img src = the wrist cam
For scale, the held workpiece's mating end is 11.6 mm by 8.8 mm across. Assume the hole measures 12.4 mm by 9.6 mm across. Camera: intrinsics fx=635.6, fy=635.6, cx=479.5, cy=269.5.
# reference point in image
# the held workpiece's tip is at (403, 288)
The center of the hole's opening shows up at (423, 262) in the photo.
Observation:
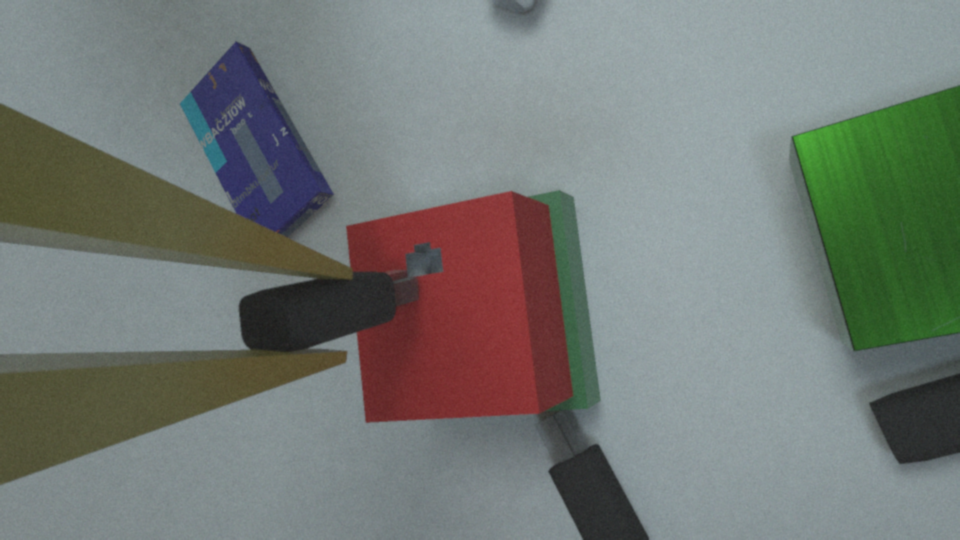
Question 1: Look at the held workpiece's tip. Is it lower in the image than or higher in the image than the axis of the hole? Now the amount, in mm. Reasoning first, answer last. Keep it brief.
Tip at (403, 288), hole at (423, 262)
Gap along the axis ≈ 1.1 mm
Pushed straight in, it lands at (405, 288)
Its miss has a component of 26.3 px toward the bottom of the picture
Scale that way ≈ 3.31 px/mm
Offset = 26.3 / 3.31 = 7.9 mm
Answer: 7.9 mm lower

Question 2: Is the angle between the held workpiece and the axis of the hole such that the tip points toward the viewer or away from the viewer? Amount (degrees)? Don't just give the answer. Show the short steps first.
Tip at (403, 288)
50 mm back along its center line: (275, 320)
If it were straight, that would be at (288, 286)
The difference has a component of 13.3 px away from the viewer
At about 3.34 px/mm, that's 13.3 / 3.34 = 4.0 mm
Its tail end leans asin(4.0 / 50) = 5° that way, so its tip points toward the viewer
Answer: 5° toward

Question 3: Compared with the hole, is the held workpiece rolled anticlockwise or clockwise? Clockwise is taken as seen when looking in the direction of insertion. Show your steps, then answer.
Across its tip, its midline runs from (402, 273) to (404, 302)
Matched to the hole, that would run from (400, 273) to (405, 302)
So it's rolled about 9° clockwise
Answer: clockwise

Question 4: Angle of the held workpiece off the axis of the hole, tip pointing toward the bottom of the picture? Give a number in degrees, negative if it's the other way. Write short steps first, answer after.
Tip at (403, 288)
50 mm back along its center line: (275, 320)
If it were straight, that would be at (288, 286)
The difference has a component of 35.5 px toward the bottom of the picture
At about 4.3 px/mm, that's 35.5 / 4.3 = 8.3 mm
Its tail end leans asin(8.3 / 50) = 10° that way, so its tip points toward the top of the picture
Answer: -10

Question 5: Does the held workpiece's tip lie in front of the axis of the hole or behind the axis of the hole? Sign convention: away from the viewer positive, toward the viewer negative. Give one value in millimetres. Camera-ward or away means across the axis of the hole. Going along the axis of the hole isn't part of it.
6.2
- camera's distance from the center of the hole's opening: 19.1 cm
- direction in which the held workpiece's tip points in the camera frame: [0.49, -0.13, 0.86]
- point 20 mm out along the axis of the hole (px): (387, 259)
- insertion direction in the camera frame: [0.42, 0.03, 0.91]
